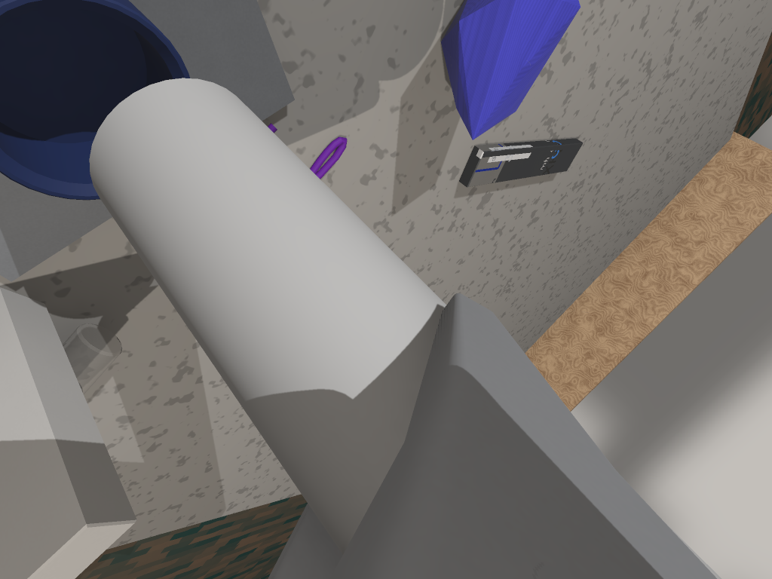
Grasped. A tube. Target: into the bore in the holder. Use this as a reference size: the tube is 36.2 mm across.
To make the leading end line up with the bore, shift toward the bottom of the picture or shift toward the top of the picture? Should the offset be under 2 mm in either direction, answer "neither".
Up

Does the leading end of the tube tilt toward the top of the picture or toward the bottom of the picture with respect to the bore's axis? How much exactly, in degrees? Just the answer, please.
5° up

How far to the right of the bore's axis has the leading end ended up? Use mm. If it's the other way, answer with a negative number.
10.5
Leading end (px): [182, 160]
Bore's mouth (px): [91, 110]
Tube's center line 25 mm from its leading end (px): [242, 232]
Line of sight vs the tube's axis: 41°
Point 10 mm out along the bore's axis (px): [108, 133]
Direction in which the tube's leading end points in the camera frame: [-0.64, -0.67, 0.38]
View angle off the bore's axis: 28°
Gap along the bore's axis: 12.8 mm
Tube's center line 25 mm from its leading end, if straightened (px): [236, 225]
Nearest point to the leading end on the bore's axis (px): [112, 140]
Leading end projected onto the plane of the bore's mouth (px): [159, 132]
